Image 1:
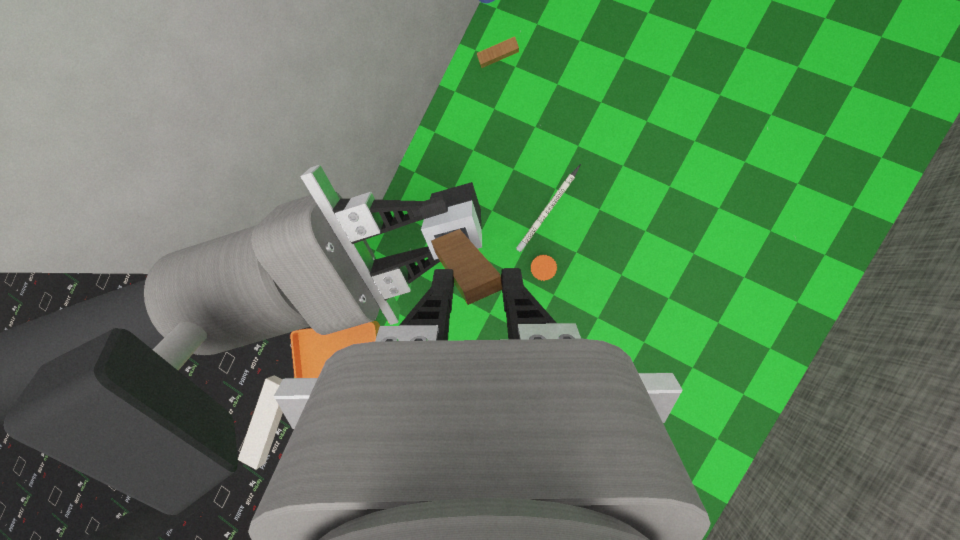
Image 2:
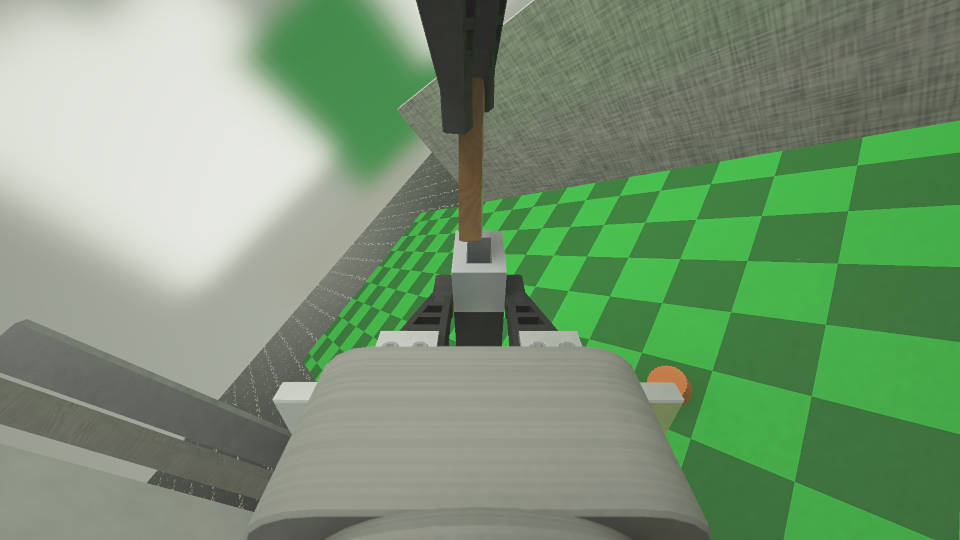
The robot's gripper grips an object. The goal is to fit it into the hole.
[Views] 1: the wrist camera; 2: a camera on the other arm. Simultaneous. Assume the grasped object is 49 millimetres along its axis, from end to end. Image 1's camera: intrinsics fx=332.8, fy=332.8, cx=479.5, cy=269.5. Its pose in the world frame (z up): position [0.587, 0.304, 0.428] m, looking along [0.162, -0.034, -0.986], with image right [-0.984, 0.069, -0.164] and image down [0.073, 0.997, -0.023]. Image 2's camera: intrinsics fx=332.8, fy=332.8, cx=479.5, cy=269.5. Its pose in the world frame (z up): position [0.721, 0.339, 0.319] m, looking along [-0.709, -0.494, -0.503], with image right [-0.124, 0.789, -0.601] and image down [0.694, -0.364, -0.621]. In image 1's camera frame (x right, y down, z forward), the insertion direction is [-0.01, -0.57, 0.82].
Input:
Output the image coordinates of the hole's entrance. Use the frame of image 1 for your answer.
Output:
(452, 238)
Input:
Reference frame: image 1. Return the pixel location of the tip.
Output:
(447, 240)
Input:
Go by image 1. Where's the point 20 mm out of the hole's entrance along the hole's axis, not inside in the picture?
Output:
(449, 259)
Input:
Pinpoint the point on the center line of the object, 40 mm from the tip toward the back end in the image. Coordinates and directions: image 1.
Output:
(475, 278)
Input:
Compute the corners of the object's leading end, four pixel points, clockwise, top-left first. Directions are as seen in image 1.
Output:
(431, 240), (458, 230), (461, 240), (435, 251)
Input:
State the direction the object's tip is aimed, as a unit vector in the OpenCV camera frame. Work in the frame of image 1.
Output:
[-0.37, -0.45, 0.81]
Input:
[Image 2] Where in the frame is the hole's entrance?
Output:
(479, 249)
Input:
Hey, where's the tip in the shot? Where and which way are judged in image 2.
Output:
(471, 237)
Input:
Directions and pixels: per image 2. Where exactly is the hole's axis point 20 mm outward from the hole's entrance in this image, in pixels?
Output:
(479, 200)
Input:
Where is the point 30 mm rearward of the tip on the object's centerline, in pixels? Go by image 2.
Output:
(471, 148)
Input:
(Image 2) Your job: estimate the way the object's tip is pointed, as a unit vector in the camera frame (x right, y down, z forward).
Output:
[-0.01, 0.96, 0.29]
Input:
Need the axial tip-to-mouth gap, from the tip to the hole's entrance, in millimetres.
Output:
6.2 mm
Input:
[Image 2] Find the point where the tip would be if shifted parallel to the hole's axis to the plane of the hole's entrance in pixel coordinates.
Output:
(471, 251)
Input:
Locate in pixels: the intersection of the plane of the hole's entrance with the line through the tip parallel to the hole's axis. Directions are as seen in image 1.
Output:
(447, 234)
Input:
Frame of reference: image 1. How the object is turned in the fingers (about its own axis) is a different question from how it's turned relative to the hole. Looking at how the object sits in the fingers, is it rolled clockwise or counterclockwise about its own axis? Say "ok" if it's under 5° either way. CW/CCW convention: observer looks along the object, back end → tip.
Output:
Counterclockwise
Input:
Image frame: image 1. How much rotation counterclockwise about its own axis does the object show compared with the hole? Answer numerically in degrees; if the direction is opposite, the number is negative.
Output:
-2.5
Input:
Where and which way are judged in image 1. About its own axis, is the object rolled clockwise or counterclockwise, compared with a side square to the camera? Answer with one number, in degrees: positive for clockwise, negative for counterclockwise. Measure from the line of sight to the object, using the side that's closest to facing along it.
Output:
16.2
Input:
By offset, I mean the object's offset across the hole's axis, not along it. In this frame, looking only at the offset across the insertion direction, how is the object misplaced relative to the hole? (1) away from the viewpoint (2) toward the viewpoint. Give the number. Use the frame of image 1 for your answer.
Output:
2
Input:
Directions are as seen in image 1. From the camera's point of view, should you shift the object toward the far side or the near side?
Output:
The far side
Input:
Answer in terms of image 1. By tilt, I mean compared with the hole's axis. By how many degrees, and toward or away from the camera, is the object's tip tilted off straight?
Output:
8.8 degrees, away from the camera.
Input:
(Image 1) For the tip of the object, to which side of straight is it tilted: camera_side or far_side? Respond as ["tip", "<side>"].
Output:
["tip", "far_side"]
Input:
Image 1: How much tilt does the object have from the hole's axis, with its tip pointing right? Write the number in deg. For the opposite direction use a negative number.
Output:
-19.6
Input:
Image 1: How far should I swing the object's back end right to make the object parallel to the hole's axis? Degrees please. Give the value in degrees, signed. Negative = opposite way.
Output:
-19.6
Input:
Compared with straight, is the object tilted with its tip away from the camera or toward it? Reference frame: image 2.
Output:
It's tilted with its tip toward the camera.
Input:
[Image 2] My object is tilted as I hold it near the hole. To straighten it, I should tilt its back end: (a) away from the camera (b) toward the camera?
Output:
b
